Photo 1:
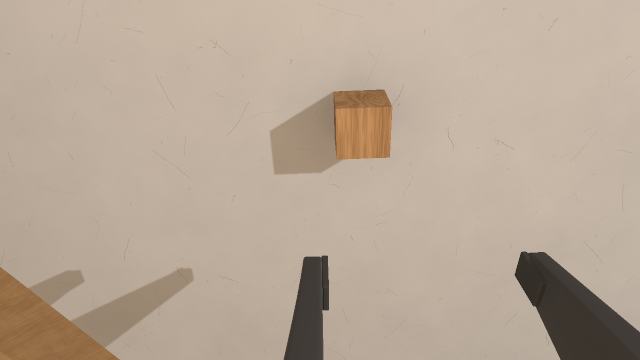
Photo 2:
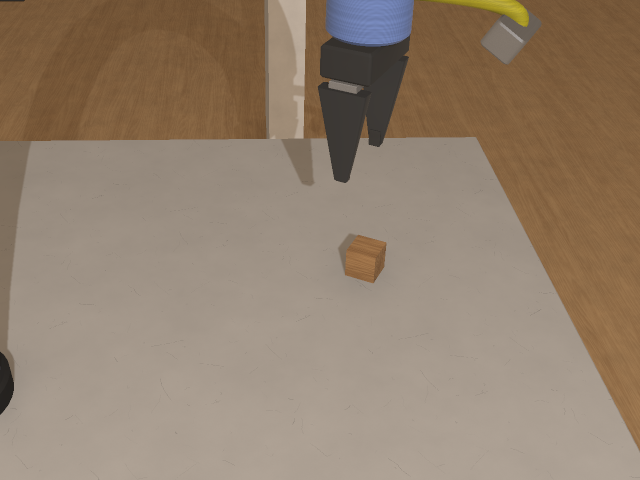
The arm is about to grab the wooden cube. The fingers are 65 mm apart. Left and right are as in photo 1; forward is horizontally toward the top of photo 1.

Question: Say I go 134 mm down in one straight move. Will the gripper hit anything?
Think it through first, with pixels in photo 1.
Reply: Path of the gripper's tip: (422, 264) to (374, 120)
Height above the table: 123 mm to -11 mm
After 124 mm, a finger hits the table at (321, 120).
Answer: Yes.
